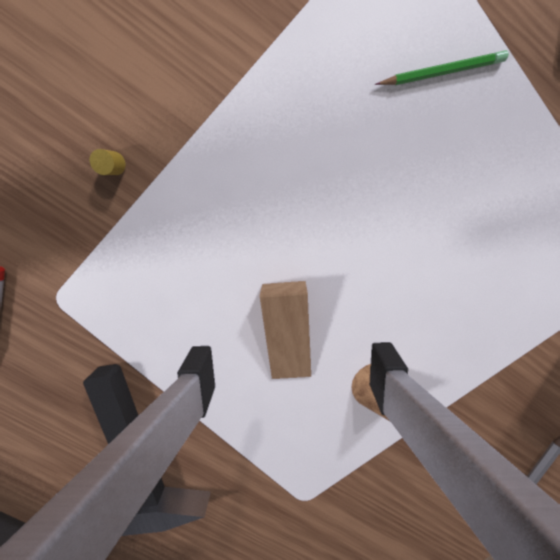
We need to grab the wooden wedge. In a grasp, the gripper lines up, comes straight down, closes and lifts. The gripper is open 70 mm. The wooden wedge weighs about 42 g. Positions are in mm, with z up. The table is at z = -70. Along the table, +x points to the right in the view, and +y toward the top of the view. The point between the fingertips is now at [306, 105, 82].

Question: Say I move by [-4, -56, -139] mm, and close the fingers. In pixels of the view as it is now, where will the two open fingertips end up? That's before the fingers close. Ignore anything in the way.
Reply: [246, 335] and [322, 334]

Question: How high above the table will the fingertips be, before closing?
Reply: 13 mm

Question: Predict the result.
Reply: It's held firmly, and lifts cleanly.
